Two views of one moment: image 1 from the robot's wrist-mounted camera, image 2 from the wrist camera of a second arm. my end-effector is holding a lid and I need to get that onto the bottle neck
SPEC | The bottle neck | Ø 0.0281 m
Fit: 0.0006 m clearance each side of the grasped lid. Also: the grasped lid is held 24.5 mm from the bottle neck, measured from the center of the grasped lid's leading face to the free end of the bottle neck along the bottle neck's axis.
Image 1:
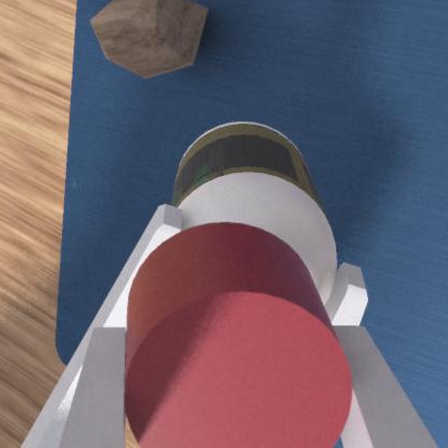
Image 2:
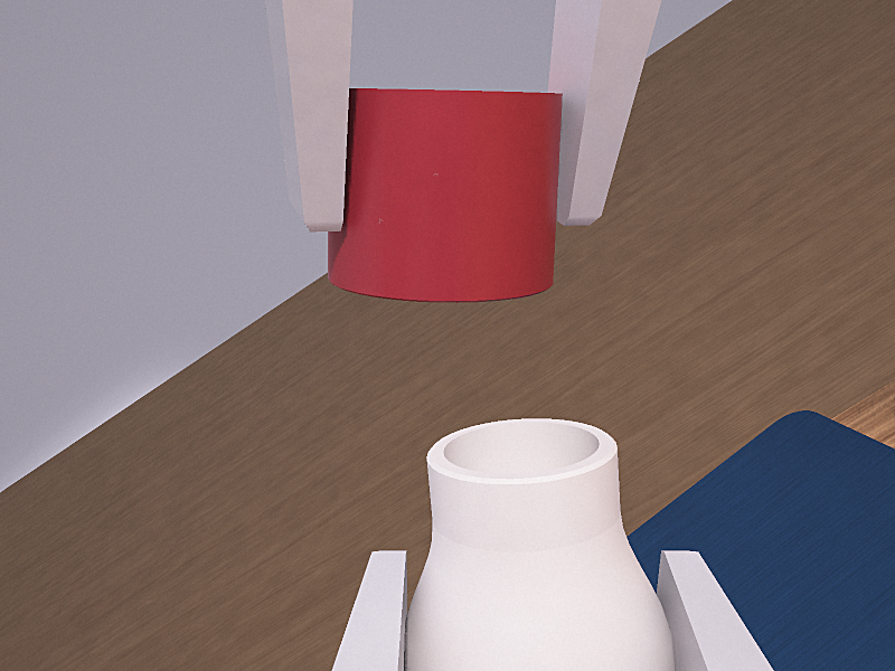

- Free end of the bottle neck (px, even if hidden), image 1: (253, 315)
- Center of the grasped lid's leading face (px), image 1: (222, 310)
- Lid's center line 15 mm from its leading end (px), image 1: (230, 352)
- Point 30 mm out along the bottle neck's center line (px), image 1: (259, 384)
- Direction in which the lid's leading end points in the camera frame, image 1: [0.00, -0.27, 0.96]
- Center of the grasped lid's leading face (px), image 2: (440, 279)
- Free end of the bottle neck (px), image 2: (520, 446)
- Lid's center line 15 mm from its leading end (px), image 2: (442, 179)
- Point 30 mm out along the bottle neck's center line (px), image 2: (506, 244)
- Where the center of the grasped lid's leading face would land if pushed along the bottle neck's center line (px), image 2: (454, 433)
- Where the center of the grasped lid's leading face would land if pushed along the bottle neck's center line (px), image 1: (222, 262)

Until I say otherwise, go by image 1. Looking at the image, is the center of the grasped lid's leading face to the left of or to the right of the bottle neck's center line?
Left

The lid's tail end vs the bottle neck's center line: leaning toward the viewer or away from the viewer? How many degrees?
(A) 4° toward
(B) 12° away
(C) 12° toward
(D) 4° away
D

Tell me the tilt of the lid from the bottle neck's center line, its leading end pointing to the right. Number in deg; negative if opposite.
-5

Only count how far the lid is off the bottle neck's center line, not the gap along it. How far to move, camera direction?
11.6 mm away from the camera.

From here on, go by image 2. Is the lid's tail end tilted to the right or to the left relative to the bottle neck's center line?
Right
